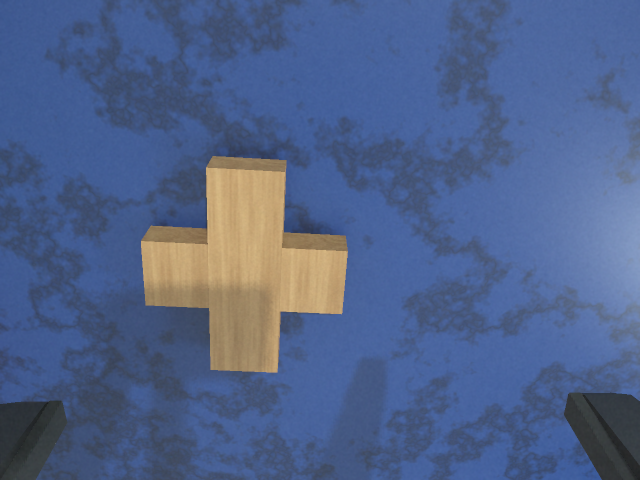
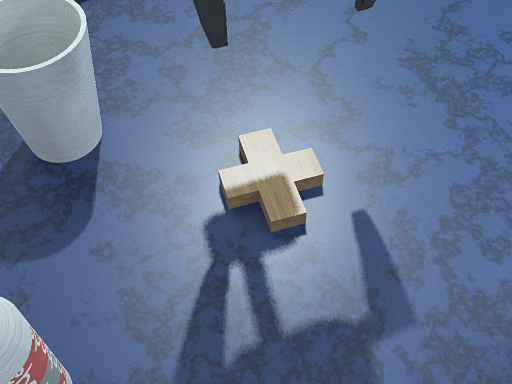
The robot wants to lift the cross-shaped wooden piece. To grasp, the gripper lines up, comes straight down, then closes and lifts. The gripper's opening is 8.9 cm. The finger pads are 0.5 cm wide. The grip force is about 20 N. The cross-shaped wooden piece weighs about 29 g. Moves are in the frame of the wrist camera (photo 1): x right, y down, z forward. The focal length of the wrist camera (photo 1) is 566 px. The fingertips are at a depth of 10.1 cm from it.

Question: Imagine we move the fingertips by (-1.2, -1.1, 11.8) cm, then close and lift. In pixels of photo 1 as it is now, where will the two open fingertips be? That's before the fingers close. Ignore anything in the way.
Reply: (171, 289) and (401, 286)

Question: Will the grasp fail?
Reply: Yes
